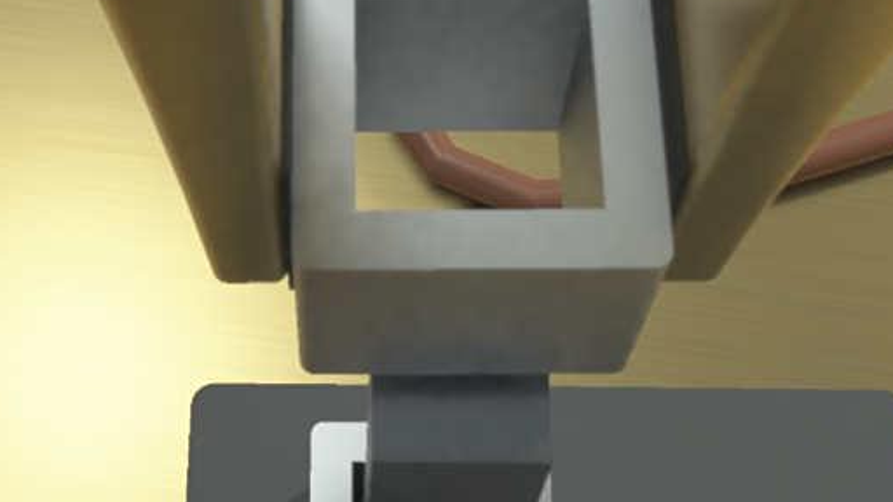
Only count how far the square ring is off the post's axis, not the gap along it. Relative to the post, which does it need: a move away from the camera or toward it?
toward
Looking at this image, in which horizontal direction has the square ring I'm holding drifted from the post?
To the left.
